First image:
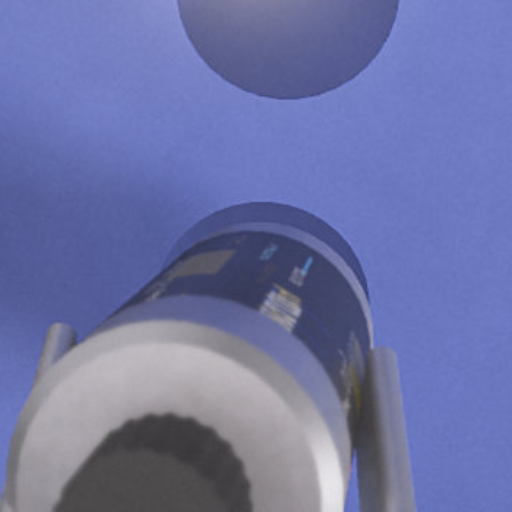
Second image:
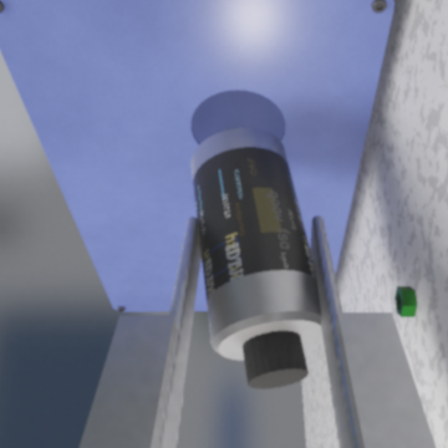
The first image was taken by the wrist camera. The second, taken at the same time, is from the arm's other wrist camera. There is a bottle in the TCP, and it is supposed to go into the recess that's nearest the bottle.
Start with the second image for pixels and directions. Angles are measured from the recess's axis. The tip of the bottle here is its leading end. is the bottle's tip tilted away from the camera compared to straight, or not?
no
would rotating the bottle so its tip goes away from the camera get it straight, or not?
yes
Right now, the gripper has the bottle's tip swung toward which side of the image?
Left
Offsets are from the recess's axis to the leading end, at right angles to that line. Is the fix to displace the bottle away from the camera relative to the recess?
No
